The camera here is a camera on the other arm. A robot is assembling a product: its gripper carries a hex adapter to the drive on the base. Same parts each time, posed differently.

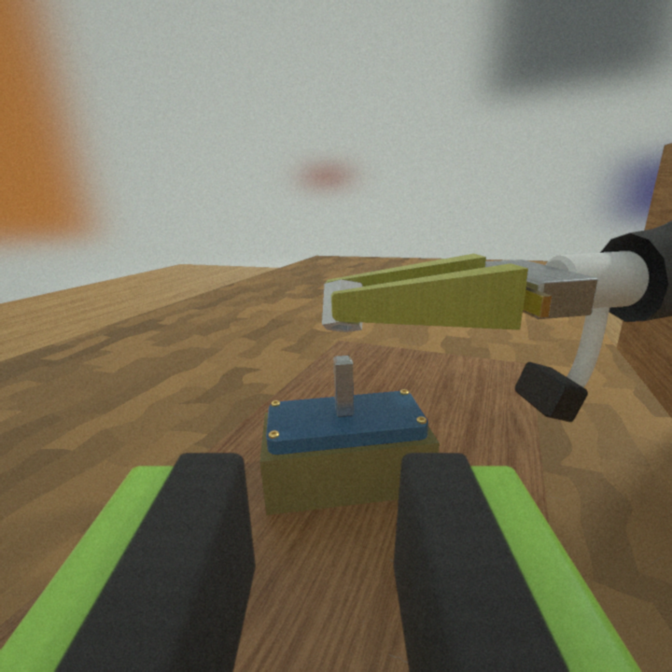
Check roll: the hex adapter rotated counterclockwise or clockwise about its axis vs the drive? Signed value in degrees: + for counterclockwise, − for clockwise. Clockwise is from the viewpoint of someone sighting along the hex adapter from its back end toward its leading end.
12

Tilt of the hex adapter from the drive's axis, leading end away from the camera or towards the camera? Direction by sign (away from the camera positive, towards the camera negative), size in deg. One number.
-32

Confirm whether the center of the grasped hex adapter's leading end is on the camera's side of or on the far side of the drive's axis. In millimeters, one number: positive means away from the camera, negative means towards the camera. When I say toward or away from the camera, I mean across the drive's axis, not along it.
-1.5
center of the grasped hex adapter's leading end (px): [342, 327]
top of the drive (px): [343, 358]
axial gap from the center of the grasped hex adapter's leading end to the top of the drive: 23.3 mm

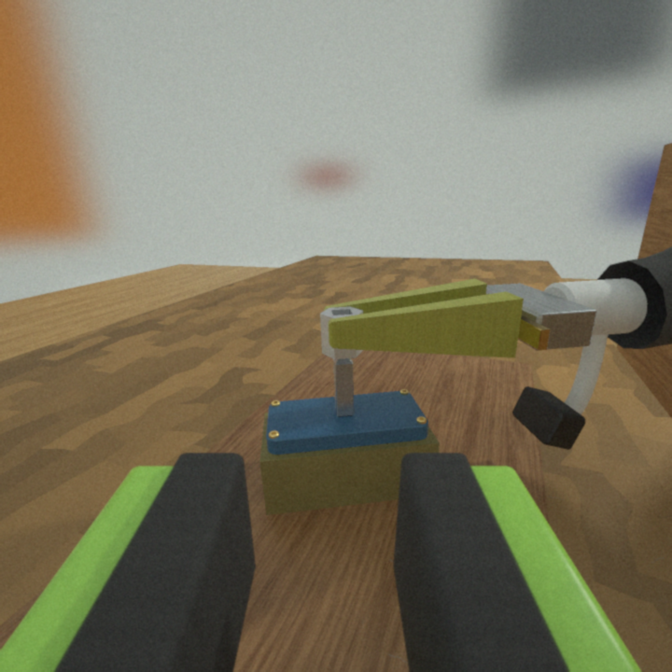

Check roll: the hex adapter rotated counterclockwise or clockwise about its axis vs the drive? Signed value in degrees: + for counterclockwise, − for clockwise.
0

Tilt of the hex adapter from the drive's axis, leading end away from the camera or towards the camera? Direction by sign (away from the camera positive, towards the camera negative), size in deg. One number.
0

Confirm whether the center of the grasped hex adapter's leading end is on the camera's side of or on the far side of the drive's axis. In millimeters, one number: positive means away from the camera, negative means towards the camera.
0.0
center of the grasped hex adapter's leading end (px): [342, 352]
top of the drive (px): [343, 358]
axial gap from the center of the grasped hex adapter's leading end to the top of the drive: 4.7 mm

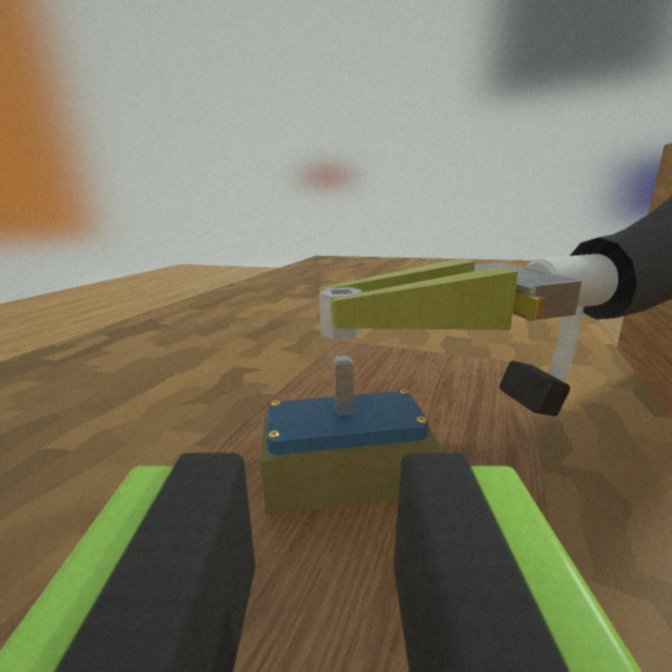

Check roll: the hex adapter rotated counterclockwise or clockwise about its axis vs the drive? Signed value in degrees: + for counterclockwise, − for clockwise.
0

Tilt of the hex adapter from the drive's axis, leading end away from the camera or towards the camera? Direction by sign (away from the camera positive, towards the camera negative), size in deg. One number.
0

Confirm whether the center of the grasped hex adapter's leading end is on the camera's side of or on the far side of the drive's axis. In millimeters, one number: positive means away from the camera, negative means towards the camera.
-0.1
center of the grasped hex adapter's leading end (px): [342, 333]
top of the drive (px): [343, 358]
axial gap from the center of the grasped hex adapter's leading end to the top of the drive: 18.8 mm

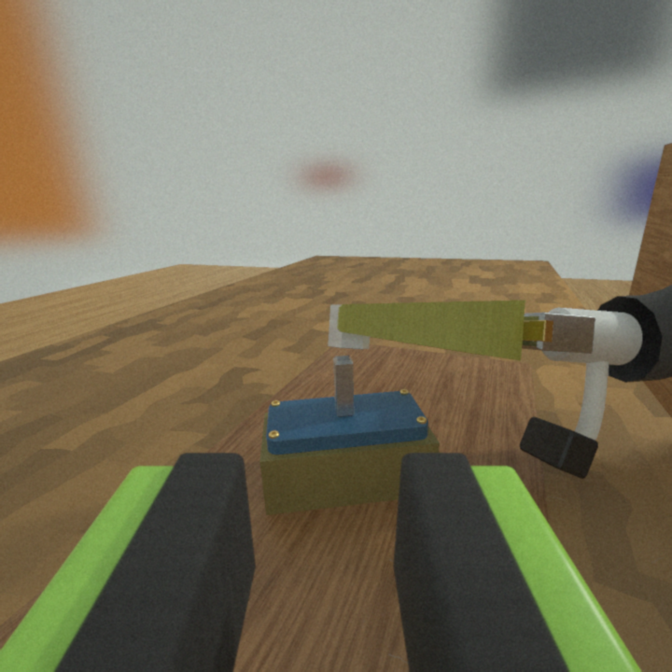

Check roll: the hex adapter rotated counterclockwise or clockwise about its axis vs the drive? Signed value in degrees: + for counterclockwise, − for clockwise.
0

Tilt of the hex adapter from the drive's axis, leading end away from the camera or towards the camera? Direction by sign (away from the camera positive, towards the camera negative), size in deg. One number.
-19

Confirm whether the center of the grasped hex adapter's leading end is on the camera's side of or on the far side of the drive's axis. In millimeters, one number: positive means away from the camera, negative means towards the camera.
1.0
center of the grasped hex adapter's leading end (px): [348, 347]
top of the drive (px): [343, 358]
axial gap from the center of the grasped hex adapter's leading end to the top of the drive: 7.5 mm

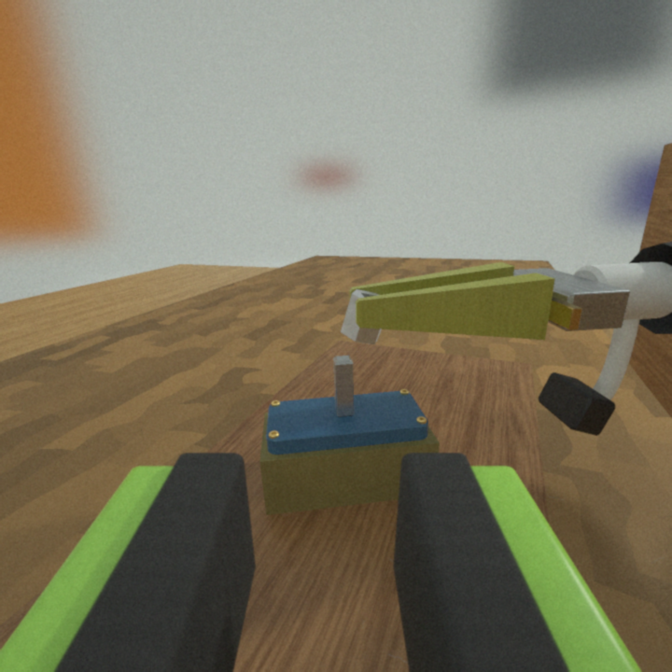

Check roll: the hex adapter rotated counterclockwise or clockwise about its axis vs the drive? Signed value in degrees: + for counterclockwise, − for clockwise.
7

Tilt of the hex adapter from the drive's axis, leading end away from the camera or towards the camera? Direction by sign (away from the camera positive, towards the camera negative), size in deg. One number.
2

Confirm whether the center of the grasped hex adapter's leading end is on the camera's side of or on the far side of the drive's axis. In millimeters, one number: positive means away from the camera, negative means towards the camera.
7.1
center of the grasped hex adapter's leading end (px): [359, 335]
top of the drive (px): [343, 358]
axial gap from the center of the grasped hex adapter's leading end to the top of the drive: 14.3 mm

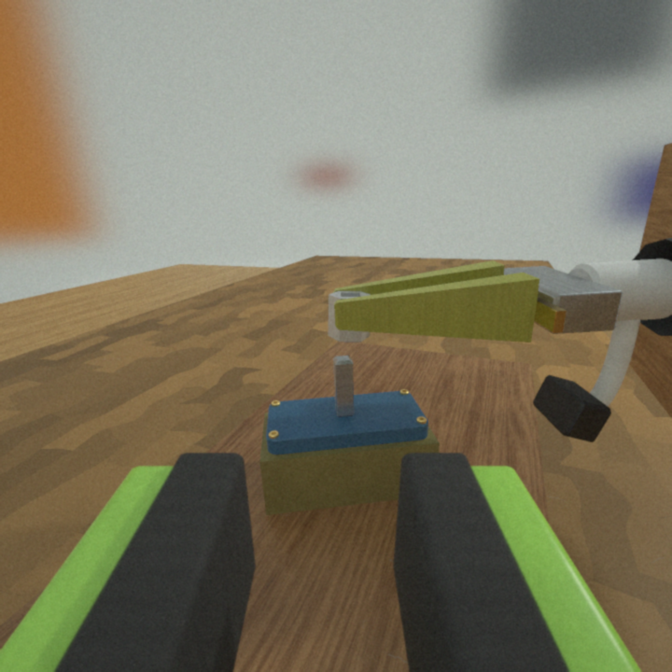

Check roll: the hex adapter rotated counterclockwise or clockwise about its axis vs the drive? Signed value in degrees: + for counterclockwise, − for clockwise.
-6

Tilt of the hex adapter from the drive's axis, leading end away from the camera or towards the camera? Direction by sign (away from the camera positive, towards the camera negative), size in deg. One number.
-2

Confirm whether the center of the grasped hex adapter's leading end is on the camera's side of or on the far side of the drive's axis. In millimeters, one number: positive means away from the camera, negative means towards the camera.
1.0
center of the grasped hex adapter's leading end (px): [349, 336]
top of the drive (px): [343, 358]
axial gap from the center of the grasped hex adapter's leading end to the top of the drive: 16.1 mm
